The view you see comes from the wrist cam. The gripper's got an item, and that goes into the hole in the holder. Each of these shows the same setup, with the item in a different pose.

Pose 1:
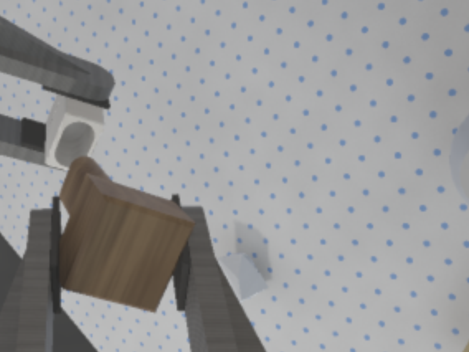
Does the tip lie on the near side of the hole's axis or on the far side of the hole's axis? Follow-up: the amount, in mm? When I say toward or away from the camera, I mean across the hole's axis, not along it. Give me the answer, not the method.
Near side, 1.9 mm

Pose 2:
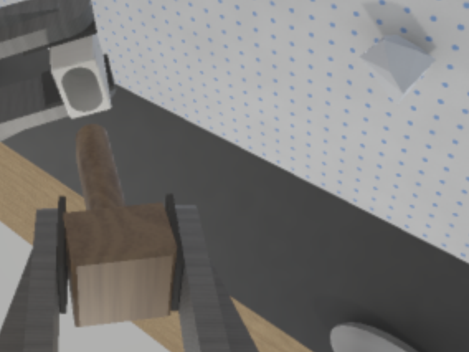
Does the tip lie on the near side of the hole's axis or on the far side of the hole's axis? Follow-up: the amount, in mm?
Far side, 3.0 mm

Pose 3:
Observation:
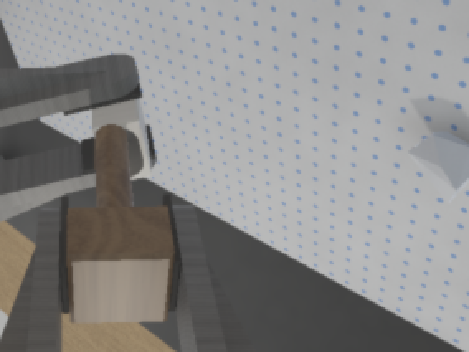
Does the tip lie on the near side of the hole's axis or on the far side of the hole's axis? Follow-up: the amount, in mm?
Near side, 2.3 mm

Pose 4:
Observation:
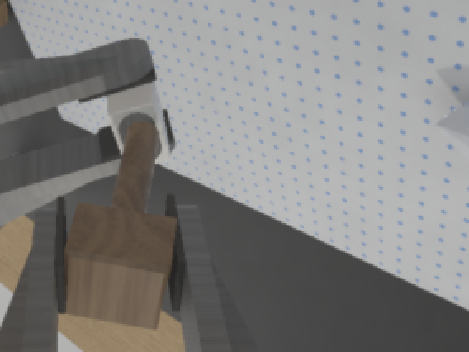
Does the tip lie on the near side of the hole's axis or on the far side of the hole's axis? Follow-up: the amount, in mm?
Far side, 0.5 mm

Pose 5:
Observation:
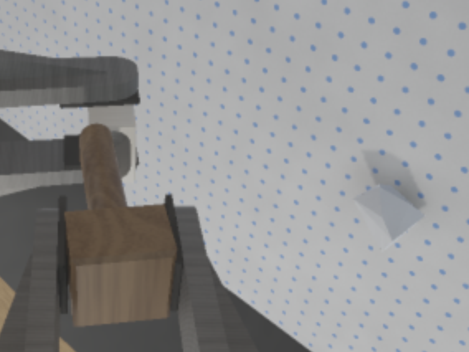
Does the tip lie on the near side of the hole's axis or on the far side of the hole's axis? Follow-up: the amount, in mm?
Near side, 3.6 mm

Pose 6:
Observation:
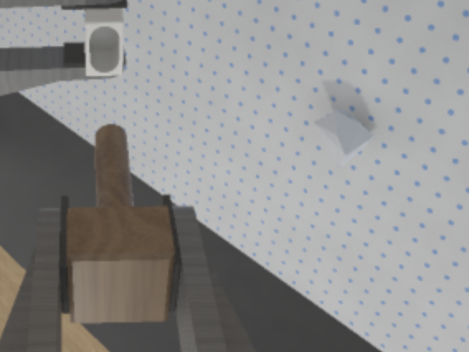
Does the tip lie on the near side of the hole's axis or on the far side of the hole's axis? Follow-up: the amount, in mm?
0.0 mm

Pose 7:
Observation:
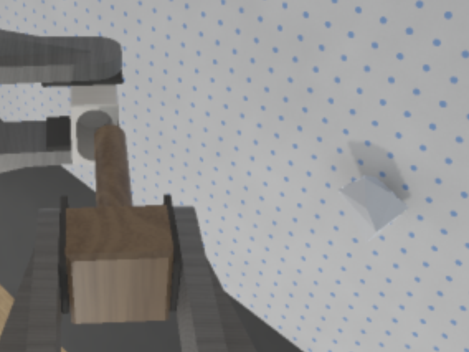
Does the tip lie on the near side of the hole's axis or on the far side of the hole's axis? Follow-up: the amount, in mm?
Far side, 2.2 mm

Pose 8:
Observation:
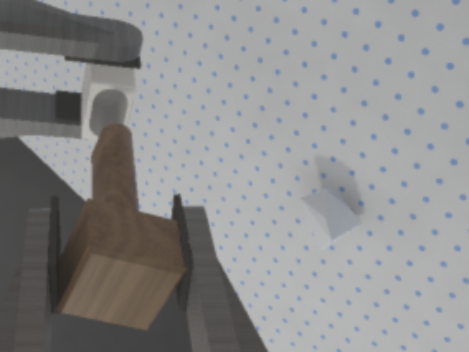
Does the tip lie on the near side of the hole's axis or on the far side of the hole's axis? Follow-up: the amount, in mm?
Far side, 0.4 mm
